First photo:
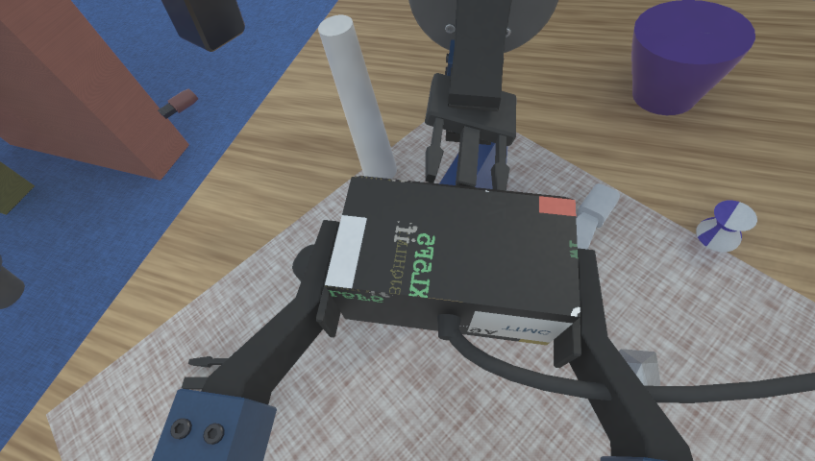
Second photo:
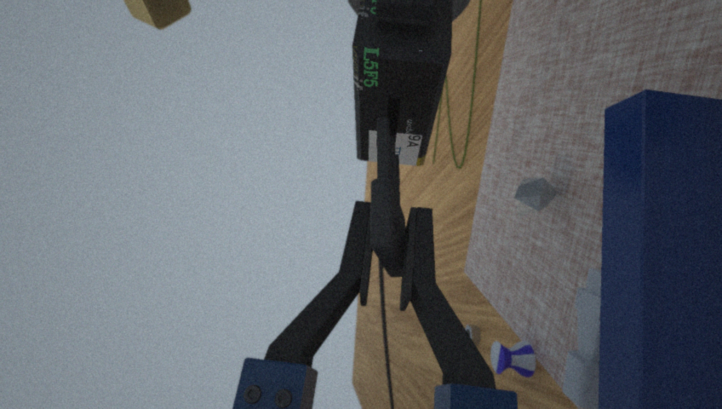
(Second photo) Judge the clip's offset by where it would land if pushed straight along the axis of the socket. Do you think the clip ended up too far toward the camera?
No

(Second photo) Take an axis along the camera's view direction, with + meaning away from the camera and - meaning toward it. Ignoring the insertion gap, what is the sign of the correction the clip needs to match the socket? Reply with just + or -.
-

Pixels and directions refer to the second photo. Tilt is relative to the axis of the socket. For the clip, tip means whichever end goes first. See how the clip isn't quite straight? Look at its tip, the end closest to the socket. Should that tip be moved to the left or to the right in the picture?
Right

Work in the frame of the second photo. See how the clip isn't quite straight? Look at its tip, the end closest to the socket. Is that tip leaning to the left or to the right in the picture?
Left

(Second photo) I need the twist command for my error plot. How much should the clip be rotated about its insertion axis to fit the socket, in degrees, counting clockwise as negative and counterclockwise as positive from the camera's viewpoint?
-13°

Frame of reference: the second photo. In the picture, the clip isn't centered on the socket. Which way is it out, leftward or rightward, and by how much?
Leftward, 0.6 mm

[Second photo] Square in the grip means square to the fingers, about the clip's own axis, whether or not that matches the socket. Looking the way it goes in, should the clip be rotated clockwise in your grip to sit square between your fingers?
Yes

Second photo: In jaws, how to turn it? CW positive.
+13°
